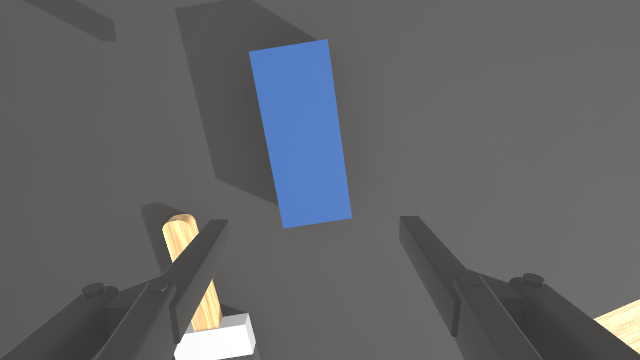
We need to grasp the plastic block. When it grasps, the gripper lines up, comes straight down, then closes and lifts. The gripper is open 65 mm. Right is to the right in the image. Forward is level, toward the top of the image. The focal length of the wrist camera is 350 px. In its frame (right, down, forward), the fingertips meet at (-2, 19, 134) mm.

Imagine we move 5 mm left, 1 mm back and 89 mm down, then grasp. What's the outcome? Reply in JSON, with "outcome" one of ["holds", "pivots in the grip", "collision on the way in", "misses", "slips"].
{"outcome": "holds"}

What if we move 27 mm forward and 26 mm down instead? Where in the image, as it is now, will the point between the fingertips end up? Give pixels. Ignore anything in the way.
(314, 147)

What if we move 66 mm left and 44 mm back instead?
(155, 329)
